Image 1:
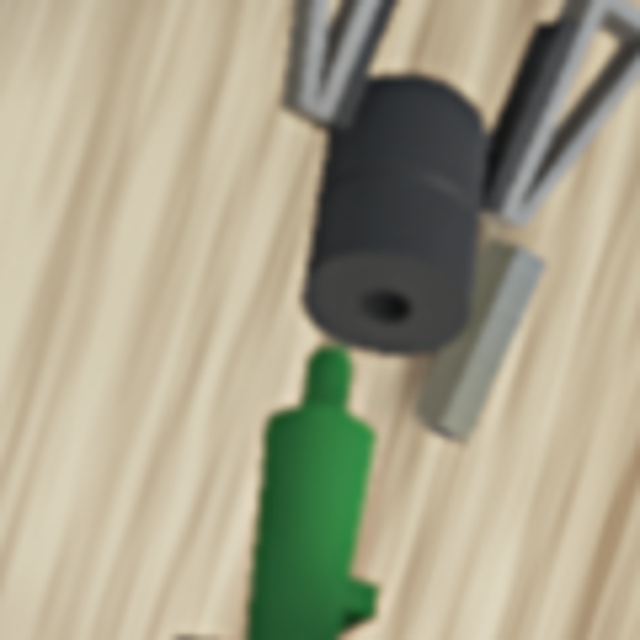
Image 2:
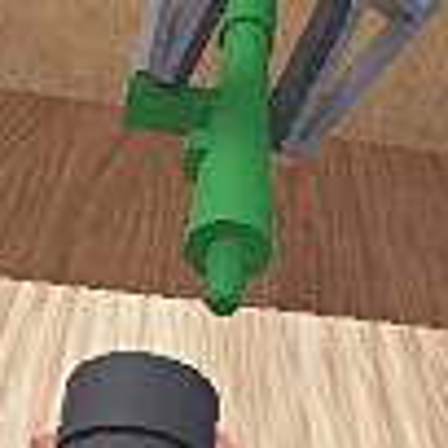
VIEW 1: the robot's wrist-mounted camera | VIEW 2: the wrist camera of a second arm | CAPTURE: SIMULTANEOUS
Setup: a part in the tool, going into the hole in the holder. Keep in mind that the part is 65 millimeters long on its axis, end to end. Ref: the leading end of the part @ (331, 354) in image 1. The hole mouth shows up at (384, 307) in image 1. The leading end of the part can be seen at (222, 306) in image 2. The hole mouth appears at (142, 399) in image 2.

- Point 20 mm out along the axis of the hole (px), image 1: (362, 483)
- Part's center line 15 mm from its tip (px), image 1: (311, 500)
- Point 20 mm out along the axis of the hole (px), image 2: (163, 263)
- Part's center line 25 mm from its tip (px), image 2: (236, 154)
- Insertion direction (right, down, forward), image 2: [-0.11, 0.84, -0.53]
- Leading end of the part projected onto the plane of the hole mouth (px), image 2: (214, 386)
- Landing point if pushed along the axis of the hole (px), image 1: (345, 255)
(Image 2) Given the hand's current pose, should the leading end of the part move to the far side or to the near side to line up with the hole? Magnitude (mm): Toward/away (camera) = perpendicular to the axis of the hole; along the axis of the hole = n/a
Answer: 4.1 mm to the far side
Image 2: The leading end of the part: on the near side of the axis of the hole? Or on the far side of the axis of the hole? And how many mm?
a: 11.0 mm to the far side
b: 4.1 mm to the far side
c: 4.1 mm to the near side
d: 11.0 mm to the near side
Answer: c
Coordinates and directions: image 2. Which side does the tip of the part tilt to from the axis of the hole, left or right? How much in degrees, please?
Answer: 0.9 deg right
